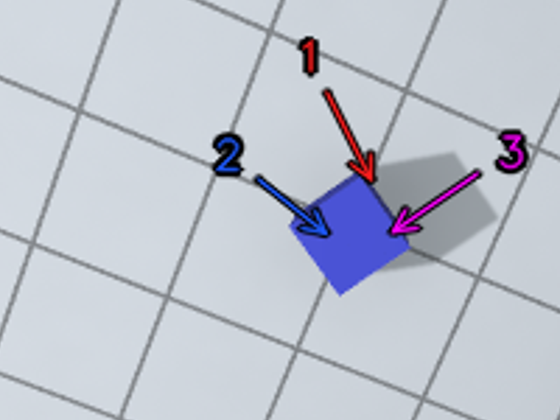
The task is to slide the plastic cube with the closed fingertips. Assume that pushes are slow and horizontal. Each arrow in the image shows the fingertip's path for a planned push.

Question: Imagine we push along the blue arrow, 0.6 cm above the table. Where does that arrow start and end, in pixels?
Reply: From (258, 179) to (325, 233)

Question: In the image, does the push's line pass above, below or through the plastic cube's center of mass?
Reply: Below it

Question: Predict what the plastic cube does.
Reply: It slides, and turns counterclockwise by about 40° (seen from above).
